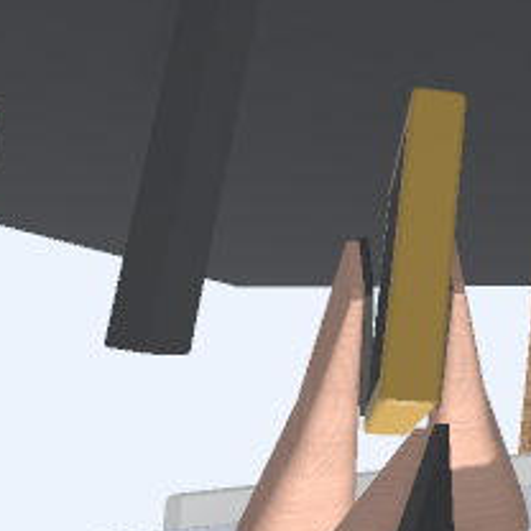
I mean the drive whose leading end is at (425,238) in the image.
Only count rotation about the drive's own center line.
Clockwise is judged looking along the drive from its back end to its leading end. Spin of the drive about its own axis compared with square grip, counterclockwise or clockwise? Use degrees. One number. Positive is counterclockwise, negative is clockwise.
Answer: 9

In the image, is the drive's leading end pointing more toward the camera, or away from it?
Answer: toward

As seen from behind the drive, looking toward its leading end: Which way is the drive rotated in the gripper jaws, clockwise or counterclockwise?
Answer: counterclockwise

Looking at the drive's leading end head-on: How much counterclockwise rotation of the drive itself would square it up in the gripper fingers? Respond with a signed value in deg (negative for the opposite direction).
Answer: 9
